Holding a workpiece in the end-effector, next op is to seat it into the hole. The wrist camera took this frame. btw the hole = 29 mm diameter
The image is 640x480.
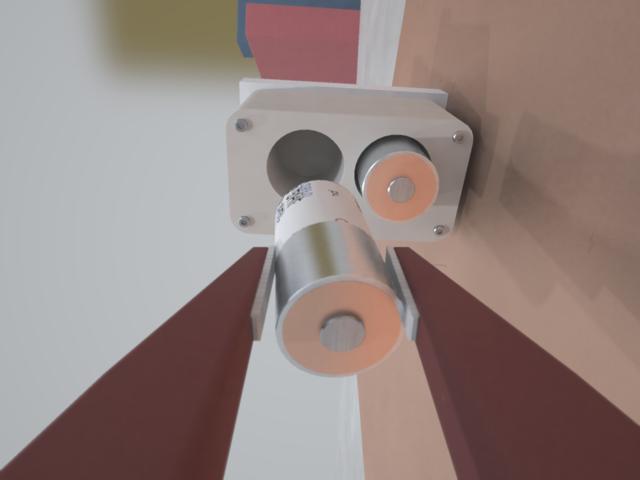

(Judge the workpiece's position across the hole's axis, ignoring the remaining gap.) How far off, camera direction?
4.8 mm too far from the camera.

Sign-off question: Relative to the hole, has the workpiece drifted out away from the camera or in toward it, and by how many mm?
Out away from the camera, 4.8 mm

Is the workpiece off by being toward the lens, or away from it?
Away from the lens, 4.8 mm.

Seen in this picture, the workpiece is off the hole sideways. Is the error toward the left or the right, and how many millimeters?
Toward the right, 4.5 mm

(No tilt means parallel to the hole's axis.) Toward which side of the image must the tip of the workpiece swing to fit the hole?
Right

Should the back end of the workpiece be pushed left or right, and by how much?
Left, 5°
